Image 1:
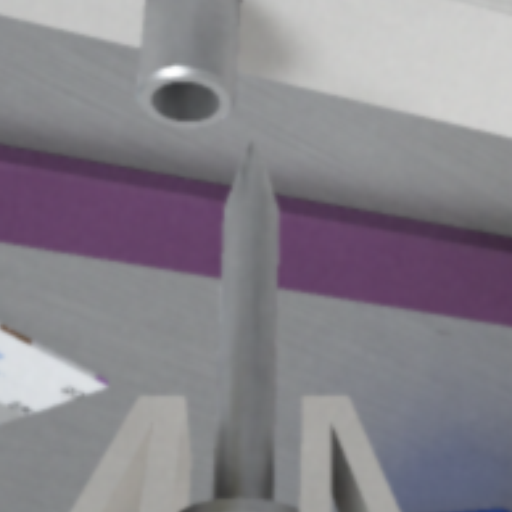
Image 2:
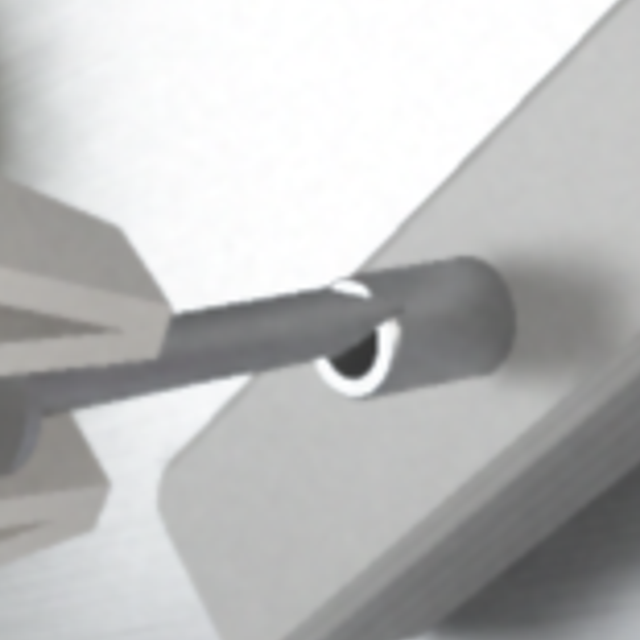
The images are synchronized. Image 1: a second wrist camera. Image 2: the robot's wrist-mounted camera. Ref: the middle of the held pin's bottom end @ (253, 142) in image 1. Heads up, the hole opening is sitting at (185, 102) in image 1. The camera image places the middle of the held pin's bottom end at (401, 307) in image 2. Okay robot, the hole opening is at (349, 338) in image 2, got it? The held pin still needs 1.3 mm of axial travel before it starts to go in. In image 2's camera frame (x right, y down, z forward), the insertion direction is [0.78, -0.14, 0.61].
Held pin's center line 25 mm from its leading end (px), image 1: (244, 447)
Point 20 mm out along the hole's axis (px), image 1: (169, 336)
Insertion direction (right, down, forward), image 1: [0.00, -0.81, 0.59]
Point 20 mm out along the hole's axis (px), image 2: (89, 385)
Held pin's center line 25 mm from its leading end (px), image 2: (67, 371)
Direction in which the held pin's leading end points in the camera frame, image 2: [0.77, -0.15, 0.62]
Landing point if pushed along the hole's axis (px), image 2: (416, 304)
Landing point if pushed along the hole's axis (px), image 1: (253, 129)
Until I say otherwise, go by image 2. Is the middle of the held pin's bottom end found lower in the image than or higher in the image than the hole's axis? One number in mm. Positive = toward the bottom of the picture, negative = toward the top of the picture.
-1
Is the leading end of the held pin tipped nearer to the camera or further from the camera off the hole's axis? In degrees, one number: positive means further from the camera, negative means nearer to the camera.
1.3
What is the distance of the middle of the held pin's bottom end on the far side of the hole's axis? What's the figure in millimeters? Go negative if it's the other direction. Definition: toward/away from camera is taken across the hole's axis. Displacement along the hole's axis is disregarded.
-6
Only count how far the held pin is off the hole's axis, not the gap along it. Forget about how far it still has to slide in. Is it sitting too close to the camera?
Yes
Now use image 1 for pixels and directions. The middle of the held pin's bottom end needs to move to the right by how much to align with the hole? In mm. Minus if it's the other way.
-5
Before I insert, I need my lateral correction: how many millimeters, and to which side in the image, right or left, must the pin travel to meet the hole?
5 mm, left
